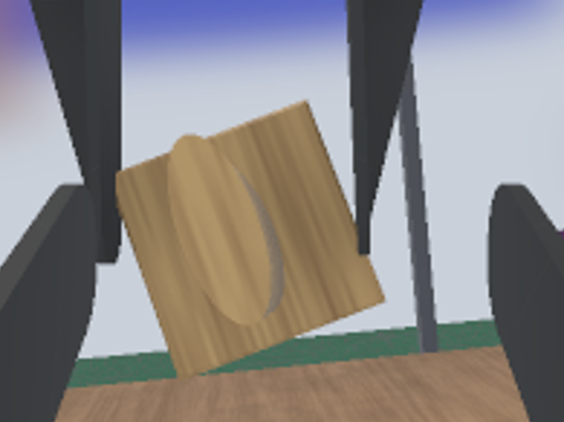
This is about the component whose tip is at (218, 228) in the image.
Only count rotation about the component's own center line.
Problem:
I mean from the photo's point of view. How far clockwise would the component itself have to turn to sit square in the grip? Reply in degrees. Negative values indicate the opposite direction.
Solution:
19

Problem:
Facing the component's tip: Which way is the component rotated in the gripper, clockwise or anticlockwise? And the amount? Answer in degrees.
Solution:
19° anticlockwise

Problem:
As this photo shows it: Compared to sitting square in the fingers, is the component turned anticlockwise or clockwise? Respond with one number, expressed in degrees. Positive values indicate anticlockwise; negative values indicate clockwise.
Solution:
19
